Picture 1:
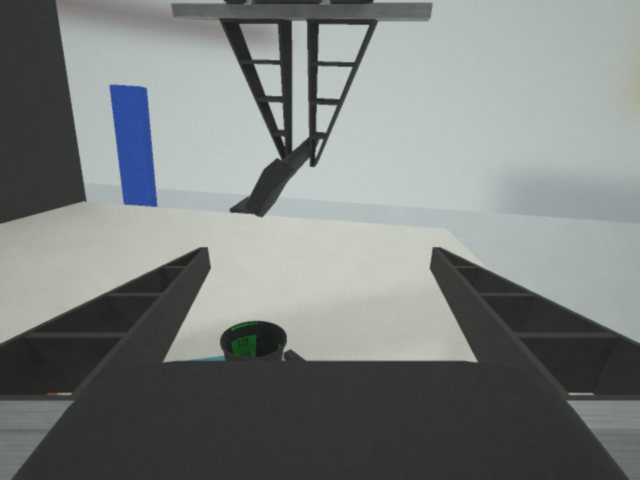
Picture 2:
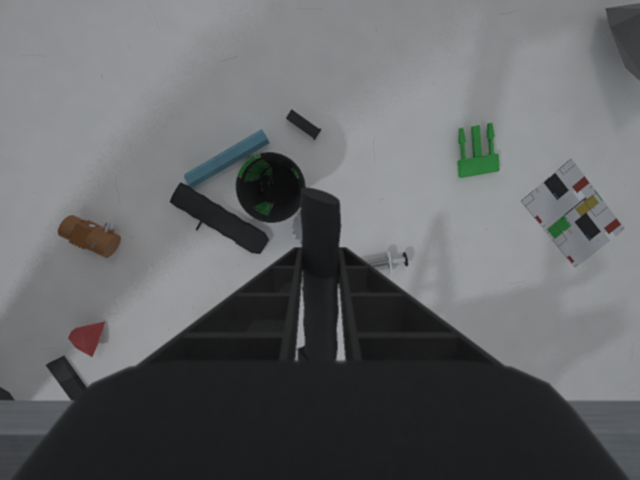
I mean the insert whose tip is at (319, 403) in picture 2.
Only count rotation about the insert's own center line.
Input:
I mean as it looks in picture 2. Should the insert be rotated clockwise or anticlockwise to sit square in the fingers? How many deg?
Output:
clockwise, 30 degrees
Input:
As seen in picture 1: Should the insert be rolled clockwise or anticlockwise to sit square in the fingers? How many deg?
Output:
anticlockwise, 30 degrees
